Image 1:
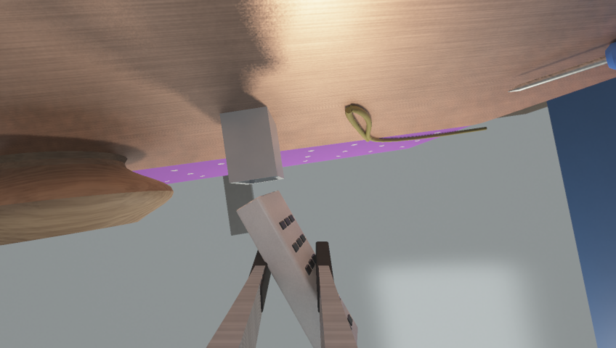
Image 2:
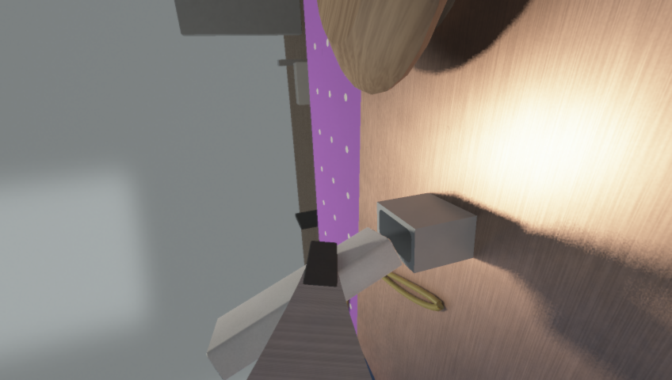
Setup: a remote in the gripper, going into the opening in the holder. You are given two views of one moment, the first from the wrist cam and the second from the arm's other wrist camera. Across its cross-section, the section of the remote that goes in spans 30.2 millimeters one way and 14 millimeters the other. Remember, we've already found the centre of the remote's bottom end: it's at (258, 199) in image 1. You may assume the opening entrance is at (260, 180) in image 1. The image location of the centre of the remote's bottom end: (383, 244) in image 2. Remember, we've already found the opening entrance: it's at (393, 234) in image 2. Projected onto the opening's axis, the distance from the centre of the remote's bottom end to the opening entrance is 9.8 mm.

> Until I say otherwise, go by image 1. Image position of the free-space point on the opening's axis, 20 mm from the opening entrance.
(265, 217)

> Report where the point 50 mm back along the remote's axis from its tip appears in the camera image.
(308, 286)

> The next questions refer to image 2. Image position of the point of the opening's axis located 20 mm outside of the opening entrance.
(357, 242)

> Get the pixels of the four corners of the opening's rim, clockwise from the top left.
(379, 207), (411, 232), (411, 265), (379, 236)

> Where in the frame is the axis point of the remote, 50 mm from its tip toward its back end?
(292, 301)

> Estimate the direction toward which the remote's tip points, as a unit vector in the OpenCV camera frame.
[0.85, -0.49, 0.16]

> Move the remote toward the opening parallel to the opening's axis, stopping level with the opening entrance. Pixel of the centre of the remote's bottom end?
(402, 239)

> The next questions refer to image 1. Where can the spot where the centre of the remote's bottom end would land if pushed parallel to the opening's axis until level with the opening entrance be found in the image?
(256, 180)

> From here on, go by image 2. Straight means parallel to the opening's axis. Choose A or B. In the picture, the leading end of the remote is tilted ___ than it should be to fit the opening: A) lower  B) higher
B

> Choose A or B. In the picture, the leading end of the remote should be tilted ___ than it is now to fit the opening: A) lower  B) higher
A

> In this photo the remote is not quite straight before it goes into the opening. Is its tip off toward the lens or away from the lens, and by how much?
Toward the lens, 10°

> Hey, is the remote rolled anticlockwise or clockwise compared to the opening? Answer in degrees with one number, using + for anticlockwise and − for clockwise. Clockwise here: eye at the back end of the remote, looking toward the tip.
14

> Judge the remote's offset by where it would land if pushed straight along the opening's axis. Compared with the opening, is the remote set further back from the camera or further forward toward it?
Further forward

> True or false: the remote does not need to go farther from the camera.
False

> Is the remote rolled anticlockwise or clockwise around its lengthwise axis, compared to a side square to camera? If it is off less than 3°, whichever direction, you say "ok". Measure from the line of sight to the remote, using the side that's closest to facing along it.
Clockwise

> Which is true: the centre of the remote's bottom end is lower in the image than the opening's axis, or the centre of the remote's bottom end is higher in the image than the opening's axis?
Lower

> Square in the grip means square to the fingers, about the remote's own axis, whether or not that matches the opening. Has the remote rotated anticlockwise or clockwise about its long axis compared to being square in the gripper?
Anticlockwise

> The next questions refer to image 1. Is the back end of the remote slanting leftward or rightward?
It slants rightward.
